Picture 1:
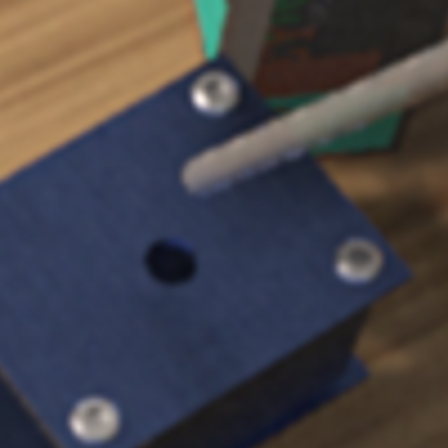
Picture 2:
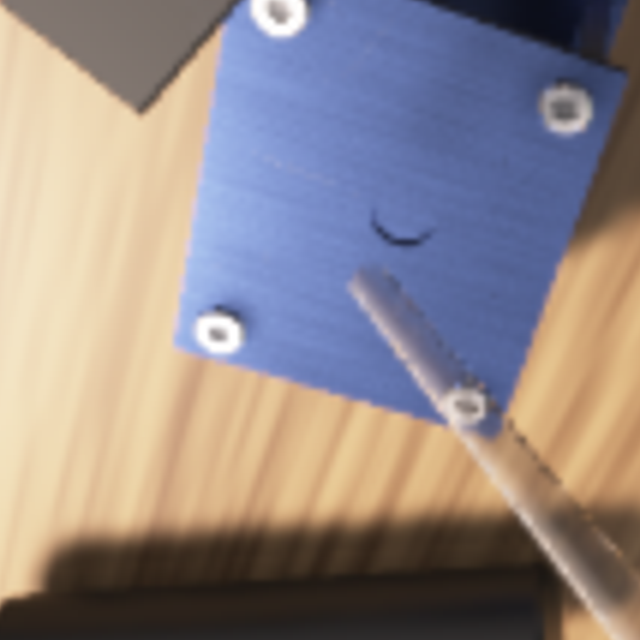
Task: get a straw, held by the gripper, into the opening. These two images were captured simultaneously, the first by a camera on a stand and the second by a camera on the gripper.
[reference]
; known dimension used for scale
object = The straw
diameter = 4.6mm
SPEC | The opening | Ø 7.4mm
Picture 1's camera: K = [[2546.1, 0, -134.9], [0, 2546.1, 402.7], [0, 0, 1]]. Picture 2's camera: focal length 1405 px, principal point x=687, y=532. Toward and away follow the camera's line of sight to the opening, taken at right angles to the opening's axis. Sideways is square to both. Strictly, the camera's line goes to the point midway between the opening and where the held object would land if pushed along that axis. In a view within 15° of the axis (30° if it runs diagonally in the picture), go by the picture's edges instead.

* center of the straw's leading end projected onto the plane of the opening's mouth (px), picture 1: x=181, y=248
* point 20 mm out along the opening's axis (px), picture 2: x=373, y=310
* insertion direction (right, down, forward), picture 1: [-0.01, 0.43, 0.90]
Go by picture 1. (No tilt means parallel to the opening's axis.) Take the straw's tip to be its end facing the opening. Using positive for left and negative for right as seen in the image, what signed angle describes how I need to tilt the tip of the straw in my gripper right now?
-28°
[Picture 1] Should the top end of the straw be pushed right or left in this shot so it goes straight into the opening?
Left.
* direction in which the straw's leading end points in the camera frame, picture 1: [-0.43, 0.17, 0.89]
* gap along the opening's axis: 1.86 cm
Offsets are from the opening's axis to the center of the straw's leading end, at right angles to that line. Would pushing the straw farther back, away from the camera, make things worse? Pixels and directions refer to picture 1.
Yes
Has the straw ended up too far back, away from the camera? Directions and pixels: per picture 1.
Yes
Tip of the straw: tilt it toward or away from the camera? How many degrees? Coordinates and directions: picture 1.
Toward, 7°
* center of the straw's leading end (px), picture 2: x=372, y=284
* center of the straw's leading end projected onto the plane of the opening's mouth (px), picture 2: x=398, y=200
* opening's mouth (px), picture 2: x=401, y=219
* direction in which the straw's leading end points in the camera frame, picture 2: [-0.48, -0.53, 0.70]
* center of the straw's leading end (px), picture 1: x=198, y=177
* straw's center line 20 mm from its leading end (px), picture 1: x=289, y=137
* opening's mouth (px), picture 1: x=171, y=261
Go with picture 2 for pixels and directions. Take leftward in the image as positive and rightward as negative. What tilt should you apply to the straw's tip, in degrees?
-25°
